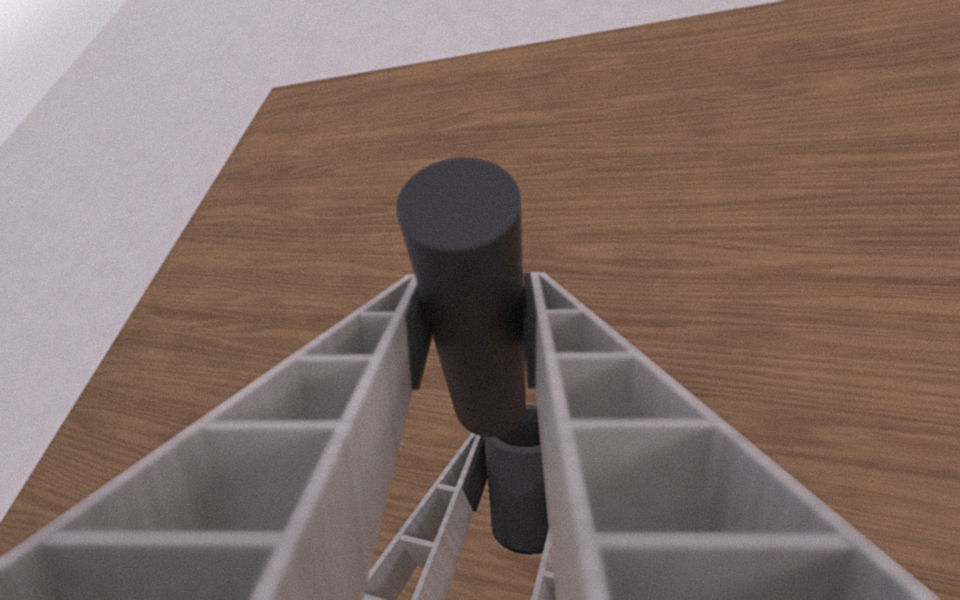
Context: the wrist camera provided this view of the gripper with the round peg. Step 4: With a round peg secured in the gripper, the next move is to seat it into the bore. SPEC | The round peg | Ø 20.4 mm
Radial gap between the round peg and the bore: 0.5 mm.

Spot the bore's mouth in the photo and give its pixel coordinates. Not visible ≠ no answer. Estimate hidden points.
(525, 427)
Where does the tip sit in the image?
(489, 402)
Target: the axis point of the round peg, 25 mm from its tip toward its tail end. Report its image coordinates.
(483, 361)
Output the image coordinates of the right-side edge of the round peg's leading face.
(525, 400)
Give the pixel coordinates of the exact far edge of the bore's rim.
(523, 408)
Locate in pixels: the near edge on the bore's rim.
(527, 447)
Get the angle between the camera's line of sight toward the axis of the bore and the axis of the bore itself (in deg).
55 degrees
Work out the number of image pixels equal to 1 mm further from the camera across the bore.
1.8
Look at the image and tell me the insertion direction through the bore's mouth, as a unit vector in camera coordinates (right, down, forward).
[0.06, 0.92, 0.38]
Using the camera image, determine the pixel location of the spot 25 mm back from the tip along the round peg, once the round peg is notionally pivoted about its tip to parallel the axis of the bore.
(484, 322)
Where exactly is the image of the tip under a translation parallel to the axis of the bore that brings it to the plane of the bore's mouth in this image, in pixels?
(494, 468)
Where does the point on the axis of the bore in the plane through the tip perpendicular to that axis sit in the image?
(522, 365)
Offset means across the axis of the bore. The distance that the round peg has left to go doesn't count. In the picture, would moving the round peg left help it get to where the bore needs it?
No
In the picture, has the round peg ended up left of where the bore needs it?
Yes
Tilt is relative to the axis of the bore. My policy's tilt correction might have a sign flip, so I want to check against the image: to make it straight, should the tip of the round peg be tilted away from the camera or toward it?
The tip should be tilted toward the camera.
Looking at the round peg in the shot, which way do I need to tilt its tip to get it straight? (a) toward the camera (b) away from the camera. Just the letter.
a
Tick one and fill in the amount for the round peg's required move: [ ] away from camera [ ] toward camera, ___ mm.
Away from camera, 20.5 mm
